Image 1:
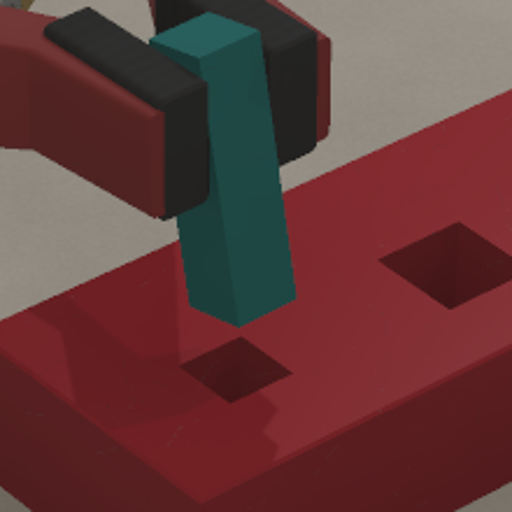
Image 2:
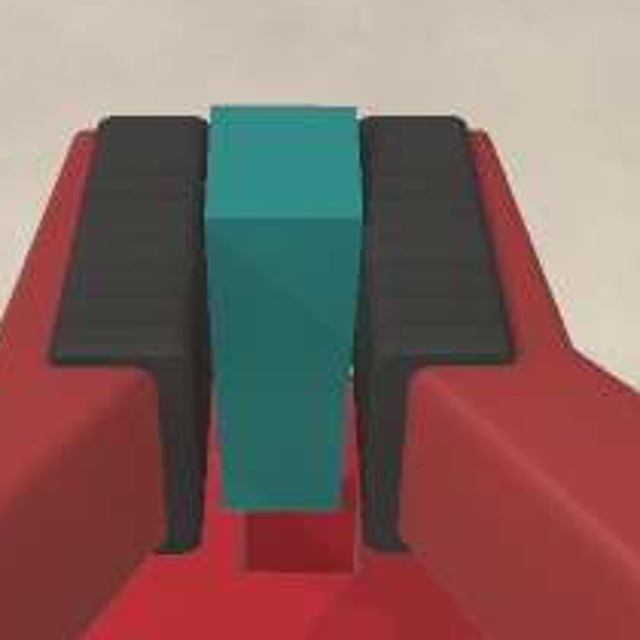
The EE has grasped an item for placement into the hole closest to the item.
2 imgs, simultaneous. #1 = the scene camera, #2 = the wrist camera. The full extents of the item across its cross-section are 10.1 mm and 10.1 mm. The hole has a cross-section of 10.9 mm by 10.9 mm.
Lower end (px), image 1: [243, 302]
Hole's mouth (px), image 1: [235, 369]
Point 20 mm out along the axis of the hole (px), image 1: [235, 245]
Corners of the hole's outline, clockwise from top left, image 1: [178, 365], [241, 336], [293, 373], [230, 403]
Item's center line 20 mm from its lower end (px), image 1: [223, 165]
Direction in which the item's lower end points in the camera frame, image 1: [0.09, 0.83, 0.55]
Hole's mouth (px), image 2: [300, 521]
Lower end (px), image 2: [280, 456]
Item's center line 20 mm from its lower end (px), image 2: [281, 322]
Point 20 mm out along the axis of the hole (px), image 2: [302, 366]
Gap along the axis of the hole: 10 mm
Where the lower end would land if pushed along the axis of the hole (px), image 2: [280, 527]
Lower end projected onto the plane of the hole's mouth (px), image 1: [243, 362]

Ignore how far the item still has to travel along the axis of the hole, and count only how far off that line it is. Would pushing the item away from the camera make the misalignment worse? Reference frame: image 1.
Yes

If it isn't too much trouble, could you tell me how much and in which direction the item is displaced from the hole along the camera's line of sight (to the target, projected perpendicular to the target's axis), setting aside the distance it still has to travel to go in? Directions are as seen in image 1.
2 mm away from the camera

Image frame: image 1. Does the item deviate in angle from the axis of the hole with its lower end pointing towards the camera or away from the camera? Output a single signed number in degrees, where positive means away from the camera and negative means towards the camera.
-8.1

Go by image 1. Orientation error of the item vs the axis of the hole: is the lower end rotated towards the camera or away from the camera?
Towards

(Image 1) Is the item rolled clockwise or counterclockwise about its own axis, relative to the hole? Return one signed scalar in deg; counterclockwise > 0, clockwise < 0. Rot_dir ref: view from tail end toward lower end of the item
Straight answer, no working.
1.4

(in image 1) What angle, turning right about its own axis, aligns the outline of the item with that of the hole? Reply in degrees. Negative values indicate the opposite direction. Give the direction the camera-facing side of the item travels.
-1.4

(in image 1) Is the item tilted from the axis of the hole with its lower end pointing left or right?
Right

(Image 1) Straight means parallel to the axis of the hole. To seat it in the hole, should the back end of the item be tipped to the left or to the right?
right

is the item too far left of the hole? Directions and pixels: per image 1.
no

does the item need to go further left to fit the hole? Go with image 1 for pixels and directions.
yes

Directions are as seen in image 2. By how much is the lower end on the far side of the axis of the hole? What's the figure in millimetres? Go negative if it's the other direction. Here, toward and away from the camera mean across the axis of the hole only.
-1
